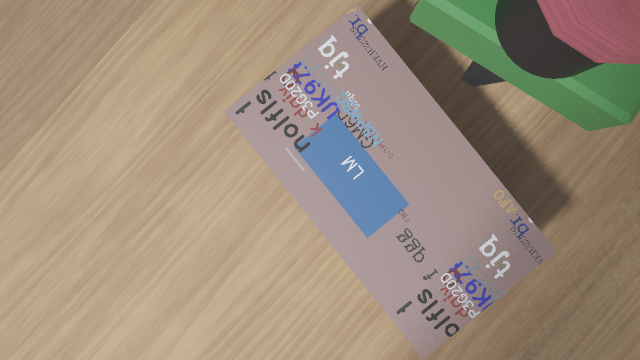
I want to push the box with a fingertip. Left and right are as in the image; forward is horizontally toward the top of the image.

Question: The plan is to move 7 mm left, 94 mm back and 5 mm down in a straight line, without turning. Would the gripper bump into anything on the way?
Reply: Yes
